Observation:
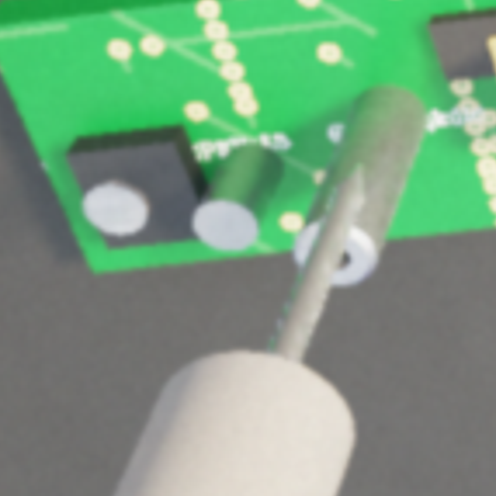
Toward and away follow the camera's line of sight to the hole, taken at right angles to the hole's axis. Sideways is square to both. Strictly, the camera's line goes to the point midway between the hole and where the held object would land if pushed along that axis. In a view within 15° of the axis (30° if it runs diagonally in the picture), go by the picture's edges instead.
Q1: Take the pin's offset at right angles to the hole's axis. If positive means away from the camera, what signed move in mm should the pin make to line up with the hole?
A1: +8.6 mm

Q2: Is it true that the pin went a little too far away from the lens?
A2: No

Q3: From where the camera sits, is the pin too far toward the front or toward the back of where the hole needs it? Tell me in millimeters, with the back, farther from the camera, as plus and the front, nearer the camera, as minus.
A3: -8.6 mm
